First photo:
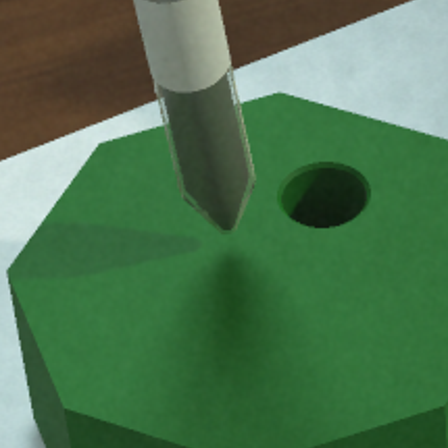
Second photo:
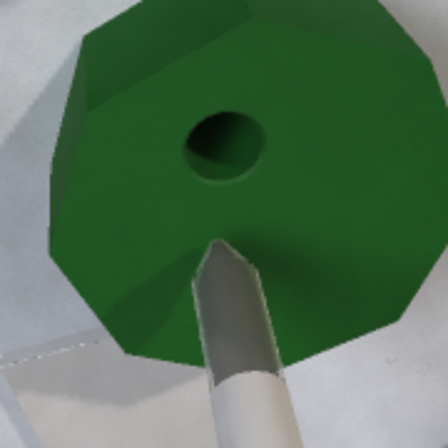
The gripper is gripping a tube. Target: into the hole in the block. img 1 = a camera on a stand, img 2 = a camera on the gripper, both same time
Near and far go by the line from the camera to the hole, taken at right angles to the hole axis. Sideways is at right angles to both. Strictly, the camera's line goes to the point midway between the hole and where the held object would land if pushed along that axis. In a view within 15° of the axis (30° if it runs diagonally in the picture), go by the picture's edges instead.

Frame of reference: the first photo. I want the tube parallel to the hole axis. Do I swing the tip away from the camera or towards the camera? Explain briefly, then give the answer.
If it were straight, the tube would be seen about 45° from end-on
It's seen about 43° from end-on
Its rear end leans 45 - 43 = 2° towards the camera, so its tip points away from the camera
Answer: Towards
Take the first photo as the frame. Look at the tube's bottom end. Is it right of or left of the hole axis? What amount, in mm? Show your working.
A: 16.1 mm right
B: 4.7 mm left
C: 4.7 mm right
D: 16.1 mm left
Tip at (227, 227), hole at (323, 194)
Gap along the axis ≈ 3.7 mm
Pushed straight in, it lands at (229, 243)
Its miss has a component of 98.8 px left
Scale that way ≈ 6.15 px/mm
Offset = 98.8 / 6.15 = 16.1 mm
Answer: D
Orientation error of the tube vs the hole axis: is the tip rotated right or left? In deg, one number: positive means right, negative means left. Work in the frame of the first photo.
4
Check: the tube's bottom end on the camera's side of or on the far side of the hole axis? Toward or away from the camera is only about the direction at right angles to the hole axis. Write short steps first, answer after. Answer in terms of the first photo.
The first photo: tip at (227, 227), hole at (323, 194)
The second photo: tip at (217, 244), hole at (224, 149)
Let g be the gap along the axis, d the offset away from the first photo's camera, and s the offset to the right in the first photo
s ≈ -16.1 mm
In the first photo it looks -4.1 mm out along the axis: 0.71 g + 0.71 d + 0.01 s = -4.1
In the second photo it looks 16.8 mm out along the axis: 0.5 g - 0.67 d - 0.55 s = 16.8
Solving: g = 3.6 mm, d = -9.2 mm
Answer: Camera's side
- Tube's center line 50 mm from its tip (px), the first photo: (177, 8)
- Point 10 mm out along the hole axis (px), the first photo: (320, 151)
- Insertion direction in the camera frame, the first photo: [0.01, 0.69, 0.72]
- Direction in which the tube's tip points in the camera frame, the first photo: [0.08, 0.66, 0.75]
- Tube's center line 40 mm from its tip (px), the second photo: (251, 405)
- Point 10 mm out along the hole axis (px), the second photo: (233, 177)
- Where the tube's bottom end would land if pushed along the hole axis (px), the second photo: (214, 233)
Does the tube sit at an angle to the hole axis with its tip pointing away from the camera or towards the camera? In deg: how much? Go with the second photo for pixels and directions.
Towards, 5°
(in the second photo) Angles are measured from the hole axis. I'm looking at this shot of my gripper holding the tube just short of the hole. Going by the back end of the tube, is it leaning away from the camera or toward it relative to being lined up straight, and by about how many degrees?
Away from the camera, 5°
